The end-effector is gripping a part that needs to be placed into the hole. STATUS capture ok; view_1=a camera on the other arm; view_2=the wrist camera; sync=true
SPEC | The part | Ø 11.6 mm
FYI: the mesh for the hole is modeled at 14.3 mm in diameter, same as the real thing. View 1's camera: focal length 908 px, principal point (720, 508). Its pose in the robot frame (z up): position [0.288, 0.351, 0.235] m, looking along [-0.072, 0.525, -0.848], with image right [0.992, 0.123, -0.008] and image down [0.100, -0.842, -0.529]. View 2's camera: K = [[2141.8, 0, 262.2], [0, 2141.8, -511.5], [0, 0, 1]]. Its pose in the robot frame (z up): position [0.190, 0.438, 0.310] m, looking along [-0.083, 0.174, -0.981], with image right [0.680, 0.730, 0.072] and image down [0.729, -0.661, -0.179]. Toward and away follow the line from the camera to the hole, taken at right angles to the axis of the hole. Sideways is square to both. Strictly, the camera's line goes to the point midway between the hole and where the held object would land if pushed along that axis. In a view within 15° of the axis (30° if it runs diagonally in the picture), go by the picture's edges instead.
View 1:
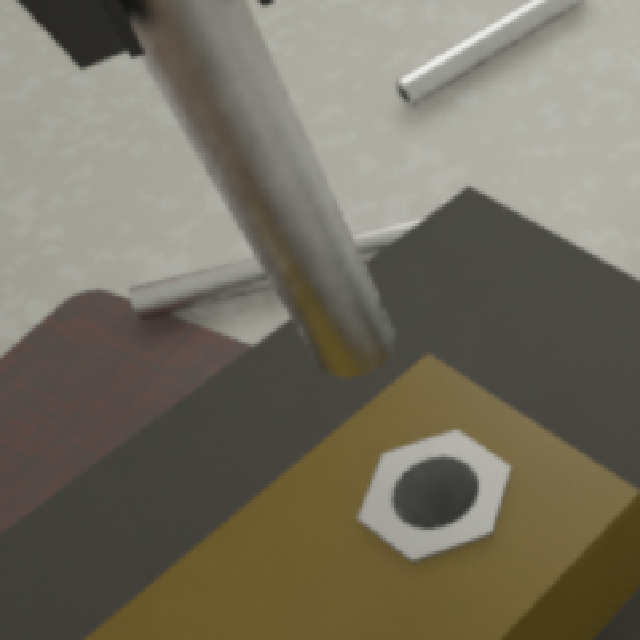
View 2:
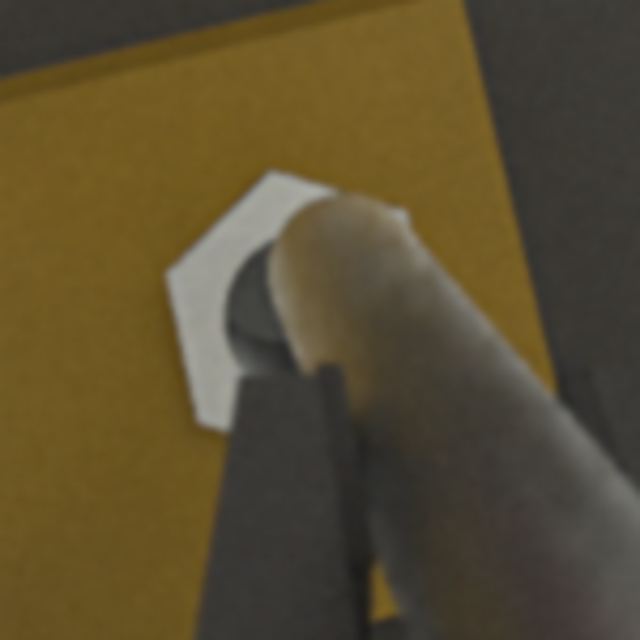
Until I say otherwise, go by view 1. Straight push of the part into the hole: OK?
No. Shift the part 8 mm to the near side. Then slide it straight in.
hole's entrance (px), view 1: (435, 491)
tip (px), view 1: (355, 346)
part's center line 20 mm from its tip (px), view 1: (299, 235)
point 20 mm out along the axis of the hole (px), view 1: (397, 416)
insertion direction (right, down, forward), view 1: [0.01, 0.53, 0.85]
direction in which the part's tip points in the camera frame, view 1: [0.01, 0.53, 0.85]
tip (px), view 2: (343, 271)
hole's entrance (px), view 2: (303, 316)
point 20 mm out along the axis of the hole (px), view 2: (326, 366)
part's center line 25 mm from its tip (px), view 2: (384, 339)
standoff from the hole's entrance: 27 mm
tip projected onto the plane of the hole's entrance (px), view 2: (309, 216)
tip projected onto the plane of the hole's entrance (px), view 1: (412, 457)
